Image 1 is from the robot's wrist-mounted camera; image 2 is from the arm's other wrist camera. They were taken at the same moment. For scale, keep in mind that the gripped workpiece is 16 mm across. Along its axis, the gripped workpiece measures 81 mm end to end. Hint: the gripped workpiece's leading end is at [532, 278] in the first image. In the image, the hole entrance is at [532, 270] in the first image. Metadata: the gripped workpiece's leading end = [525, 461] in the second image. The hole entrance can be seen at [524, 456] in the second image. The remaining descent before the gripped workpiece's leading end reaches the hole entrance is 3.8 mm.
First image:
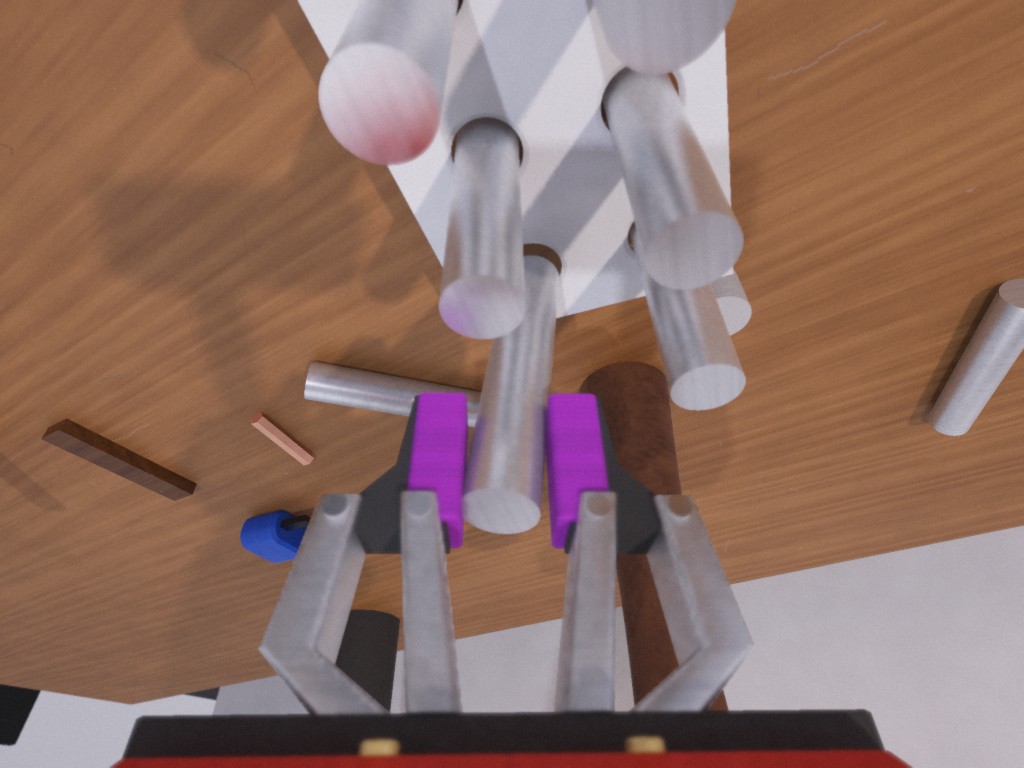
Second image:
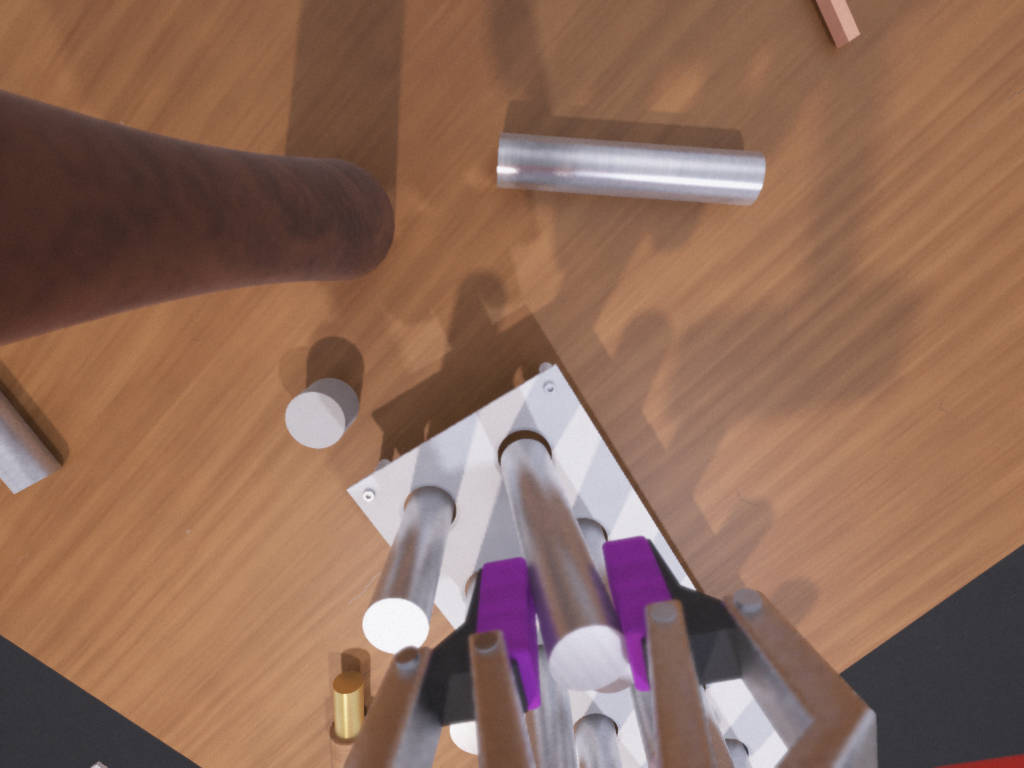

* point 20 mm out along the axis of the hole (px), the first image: [534, 316]
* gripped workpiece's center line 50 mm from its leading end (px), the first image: [515, 399]
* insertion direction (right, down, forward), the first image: [-0.01, -0.77, 0.64]
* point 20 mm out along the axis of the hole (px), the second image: [525, 483]
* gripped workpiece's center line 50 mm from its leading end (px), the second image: [557, 557]
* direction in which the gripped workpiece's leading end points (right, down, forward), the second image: [-0.13, -0.34, 0.93]
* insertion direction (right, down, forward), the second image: [0.00, -0.28, 0.96]
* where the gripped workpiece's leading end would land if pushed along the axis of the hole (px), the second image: [524, 456]
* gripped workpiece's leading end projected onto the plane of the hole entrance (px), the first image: [531, 270]

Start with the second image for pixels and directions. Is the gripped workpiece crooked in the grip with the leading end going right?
no

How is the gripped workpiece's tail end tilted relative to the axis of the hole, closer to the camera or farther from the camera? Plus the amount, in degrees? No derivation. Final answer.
farther, 4 degrees

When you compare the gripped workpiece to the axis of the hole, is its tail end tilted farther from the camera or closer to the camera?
farther

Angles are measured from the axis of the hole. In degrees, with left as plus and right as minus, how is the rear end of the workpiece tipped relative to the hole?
-8°

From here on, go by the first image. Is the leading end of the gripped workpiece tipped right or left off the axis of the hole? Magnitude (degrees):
right, 6 degrees

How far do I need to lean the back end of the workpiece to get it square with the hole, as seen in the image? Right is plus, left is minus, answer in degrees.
6°
